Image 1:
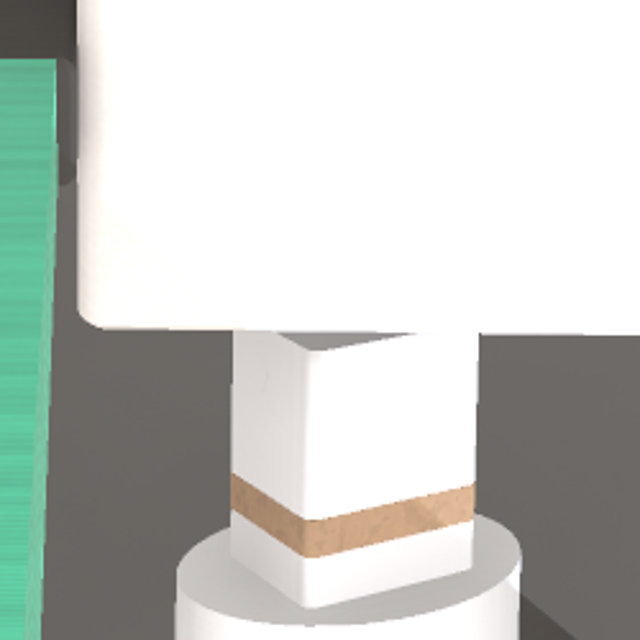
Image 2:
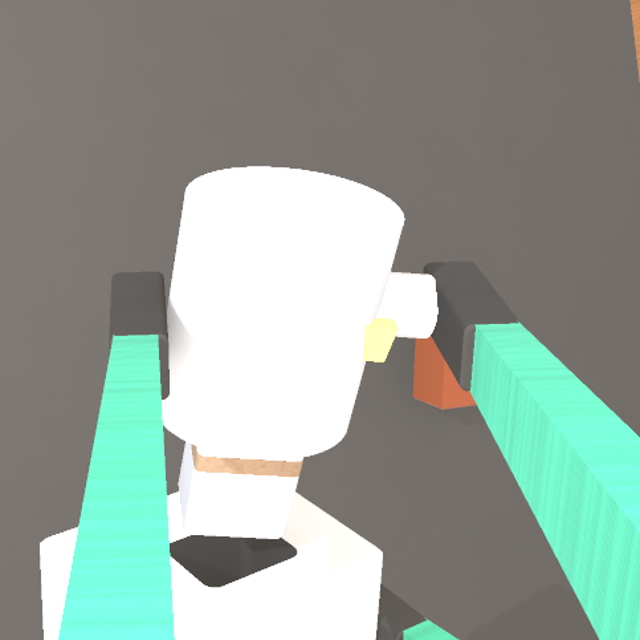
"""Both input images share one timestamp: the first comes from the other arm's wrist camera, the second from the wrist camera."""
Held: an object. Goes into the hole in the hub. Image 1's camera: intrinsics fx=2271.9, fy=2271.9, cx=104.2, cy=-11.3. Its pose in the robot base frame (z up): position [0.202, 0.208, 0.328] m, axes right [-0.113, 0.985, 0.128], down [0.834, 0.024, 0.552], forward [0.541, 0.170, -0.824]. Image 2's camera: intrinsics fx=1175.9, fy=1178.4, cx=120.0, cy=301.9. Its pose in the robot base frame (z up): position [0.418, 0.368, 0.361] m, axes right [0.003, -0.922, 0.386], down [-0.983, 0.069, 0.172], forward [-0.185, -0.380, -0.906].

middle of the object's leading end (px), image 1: [355, 315]
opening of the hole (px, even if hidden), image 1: [357, 237]
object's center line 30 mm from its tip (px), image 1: [349, 618]
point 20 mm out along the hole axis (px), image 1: [347, 422]
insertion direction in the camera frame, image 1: [0.00, -0.92, -0.40]
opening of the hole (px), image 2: [230, 550]
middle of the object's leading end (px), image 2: [229, 511]
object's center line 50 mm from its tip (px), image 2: [276, 290]
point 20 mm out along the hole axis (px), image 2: [233, 458]
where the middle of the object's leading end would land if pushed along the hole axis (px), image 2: [228, 549]
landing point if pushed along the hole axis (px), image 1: [359, 235]

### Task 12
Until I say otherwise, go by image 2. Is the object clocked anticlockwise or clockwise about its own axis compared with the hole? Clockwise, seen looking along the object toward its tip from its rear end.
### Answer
clockwise

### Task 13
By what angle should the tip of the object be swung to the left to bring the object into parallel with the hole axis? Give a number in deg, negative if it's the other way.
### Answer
-7.8

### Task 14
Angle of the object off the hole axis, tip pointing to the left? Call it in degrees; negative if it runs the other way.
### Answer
+7.8

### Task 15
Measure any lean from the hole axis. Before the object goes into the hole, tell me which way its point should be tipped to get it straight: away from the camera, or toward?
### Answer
Toward

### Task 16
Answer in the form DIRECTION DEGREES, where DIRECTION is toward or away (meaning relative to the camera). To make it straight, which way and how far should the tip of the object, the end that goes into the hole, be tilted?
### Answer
toward 10.7

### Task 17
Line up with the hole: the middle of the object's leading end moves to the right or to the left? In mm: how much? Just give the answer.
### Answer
0 mm

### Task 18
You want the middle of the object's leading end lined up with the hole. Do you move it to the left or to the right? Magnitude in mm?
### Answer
0 mm

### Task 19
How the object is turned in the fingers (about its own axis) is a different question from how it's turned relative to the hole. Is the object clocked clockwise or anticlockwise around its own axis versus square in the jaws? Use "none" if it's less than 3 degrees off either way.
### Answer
none
